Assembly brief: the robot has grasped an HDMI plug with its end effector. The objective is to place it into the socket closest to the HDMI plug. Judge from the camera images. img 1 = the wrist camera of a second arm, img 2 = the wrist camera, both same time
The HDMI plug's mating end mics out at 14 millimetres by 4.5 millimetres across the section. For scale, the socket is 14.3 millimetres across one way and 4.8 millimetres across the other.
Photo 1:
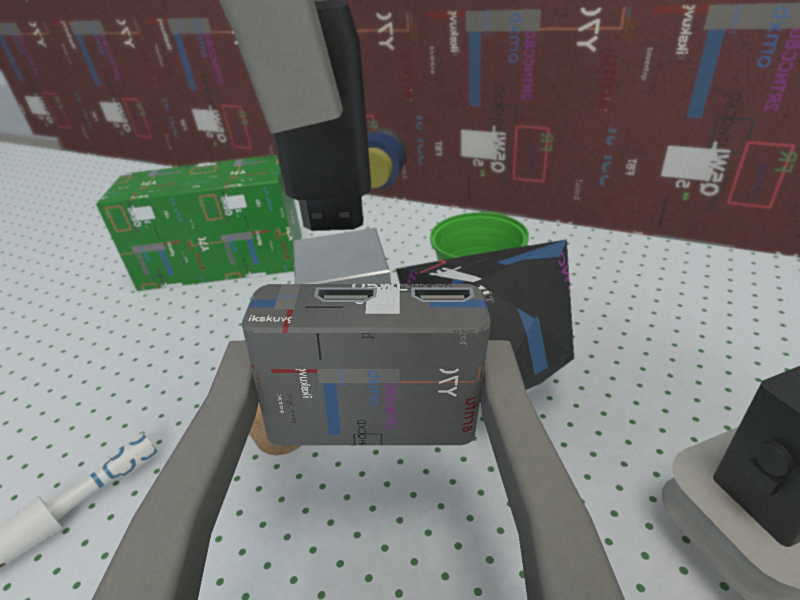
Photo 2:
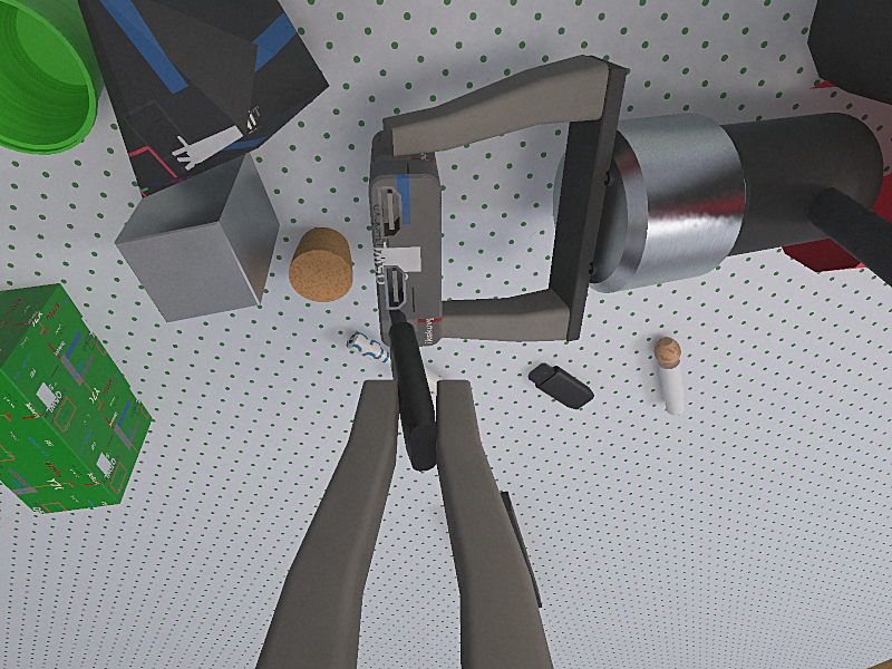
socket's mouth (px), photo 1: (345, 294)
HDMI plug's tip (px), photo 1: (333, 225)
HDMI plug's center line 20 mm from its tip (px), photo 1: (321, 143)
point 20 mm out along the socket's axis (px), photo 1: (340, 224)
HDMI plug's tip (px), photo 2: (398, 328)
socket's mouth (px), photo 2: (395, 287)
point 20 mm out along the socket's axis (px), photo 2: (396, 324)
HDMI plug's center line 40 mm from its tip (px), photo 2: (420, 432)
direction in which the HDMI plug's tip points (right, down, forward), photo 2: [-0.19, -0.62, 0.76]
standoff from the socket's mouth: 20 mm
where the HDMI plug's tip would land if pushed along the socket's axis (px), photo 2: (397, 291)
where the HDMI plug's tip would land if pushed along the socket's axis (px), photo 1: (339, 295)

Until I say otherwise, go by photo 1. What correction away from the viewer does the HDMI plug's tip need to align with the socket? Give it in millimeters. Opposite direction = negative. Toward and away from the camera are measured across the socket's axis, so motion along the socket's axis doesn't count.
0

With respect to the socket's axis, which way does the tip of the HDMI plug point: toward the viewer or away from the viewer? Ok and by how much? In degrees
away, 6.3°

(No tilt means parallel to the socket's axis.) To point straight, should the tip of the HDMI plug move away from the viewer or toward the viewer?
toward

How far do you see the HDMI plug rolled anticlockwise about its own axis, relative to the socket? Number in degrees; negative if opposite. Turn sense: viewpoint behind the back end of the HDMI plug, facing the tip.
-0.1

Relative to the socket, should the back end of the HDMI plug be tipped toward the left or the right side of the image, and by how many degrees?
Toward the right side, 3.0 degrees

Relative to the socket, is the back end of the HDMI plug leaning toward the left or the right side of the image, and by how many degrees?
Toward the left side, 3.0 degrees

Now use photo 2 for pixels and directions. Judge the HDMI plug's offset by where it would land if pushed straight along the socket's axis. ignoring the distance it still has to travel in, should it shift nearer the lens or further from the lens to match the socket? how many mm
nearer the lens, 2 mm
